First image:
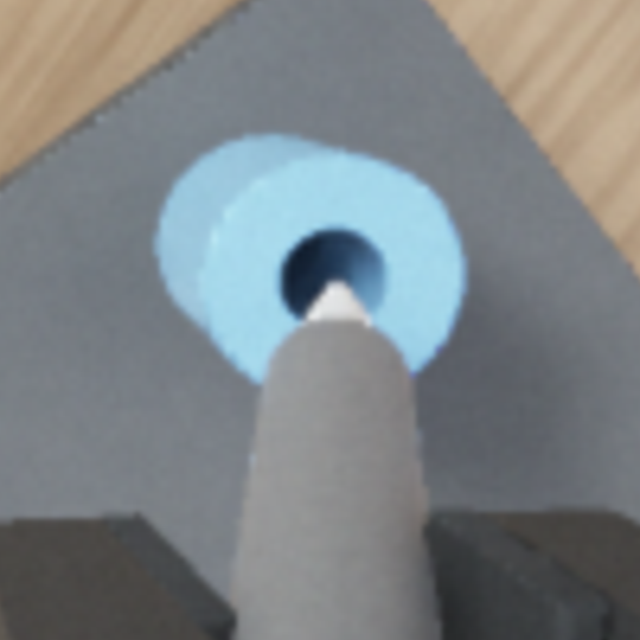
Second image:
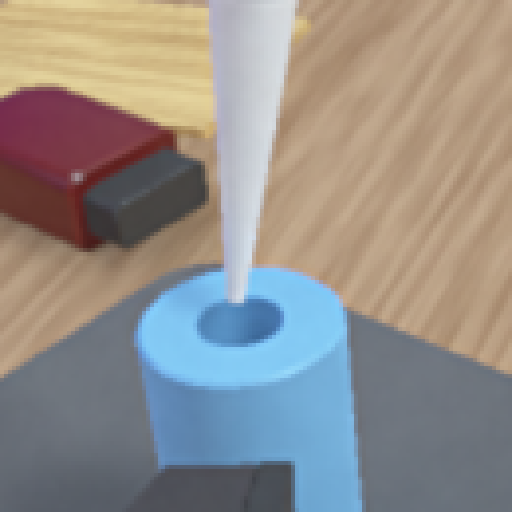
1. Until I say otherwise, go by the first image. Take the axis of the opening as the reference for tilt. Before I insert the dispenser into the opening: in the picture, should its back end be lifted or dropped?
Lifted
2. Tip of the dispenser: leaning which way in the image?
Right
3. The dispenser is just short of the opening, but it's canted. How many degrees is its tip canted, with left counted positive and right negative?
-10°
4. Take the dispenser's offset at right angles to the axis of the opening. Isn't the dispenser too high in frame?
No
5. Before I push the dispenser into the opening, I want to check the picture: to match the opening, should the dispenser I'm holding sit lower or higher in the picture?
higher
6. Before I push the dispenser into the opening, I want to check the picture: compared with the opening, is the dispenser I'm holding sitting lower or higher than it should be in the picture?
lower
